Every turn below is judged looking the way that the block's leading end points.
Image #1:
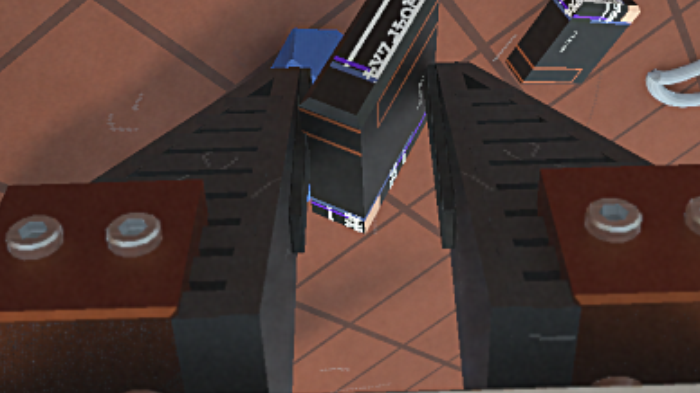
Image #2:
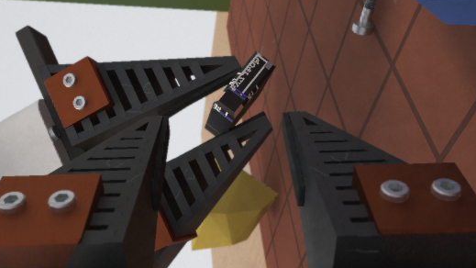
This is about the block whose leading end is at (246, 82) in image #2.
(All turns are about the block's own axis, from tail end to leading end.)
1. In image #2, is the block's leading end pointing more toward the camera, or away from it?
toward
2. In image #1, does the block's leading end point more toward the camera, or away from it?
away
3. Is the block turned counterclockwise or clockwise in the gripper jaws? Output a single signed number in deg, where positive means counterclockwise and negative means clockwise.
-27
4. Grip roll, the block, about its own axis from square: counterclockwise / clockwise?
clockwise
